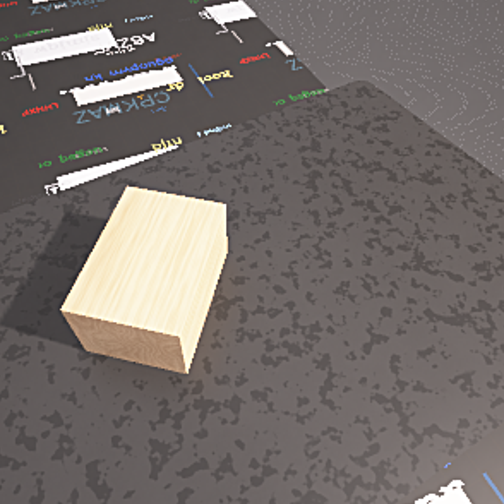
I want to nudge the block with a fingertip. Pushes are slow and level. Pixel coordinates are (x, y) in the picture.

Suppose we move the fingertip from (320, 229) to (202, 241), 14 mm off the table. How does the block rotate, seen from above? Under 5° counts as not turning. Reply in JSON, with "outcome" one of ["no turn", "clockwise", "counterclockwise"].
{"outcome": "counterclockwise"}
